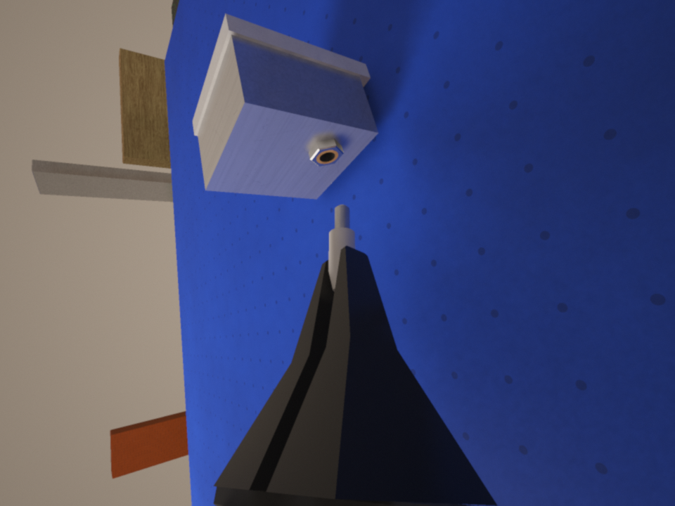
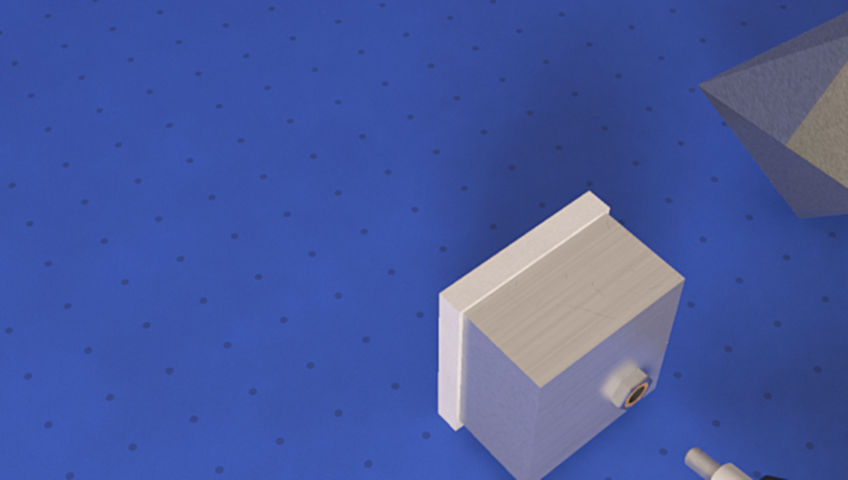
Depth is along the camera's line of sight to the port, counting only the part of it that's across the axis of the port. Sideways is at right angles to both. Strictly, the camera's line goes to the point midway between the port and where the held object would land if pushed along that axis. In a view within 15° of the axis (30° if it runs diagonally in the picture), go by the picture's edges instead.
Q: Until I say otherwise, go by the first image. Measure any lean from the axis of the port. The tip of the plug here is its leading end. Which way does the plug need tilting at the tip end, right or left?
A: Left
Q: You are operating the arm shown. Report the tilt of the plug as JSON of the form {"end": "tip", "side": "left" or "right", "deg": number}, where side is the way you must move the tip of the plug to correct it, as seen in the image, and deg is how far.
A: {"end": "tip", "side": "left", "deg": 13}
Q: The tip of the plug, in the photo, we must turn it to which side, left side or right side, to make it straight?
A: left
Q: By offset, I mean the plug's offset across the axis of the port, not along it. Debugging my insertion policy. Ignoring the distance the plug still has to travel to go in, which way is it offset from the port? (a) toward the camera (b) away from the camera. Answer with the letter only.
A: b
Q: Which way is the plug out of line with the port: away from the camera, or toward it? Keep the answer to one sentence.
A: It is out of line away from the camera.
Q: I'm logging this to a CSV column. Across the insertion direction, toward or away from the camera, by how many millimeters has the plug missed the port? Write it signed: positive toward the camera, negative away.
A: -2.1
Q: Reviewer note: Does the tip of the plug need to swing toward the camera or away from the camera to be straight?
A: The tip needs to swing 8° toward the camera.
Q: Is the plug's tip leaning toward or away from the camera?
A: It's leaning away from the camera.
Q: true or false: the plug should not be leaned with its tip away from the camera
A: true
